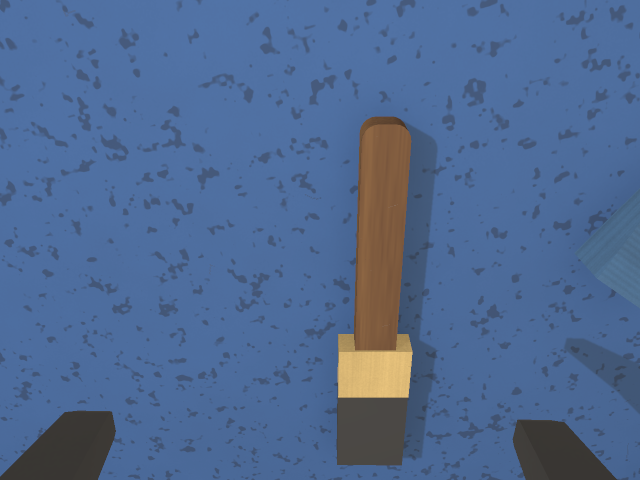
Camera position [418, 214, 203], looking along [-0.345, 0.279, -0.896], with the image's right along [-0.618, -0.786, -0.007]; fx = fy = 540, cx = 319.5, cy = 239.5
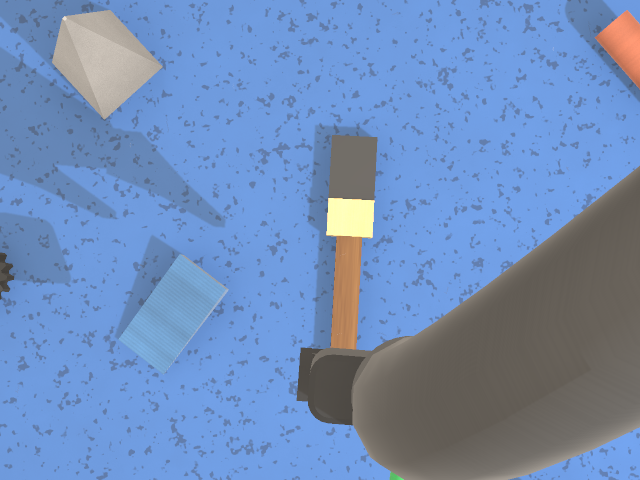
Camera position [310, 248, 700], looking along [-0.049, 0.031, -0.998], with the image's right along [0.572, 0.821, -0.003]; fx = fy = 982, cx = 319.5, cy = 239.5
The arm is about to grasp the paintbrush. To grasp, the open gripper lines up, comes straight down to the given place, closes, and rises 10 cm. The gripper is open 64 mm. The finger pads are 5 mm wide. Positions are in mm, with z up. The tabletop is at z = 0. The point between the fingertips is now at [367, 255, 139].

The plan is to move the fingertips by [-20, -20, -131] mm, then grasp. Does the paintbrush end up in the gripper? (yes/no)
yes
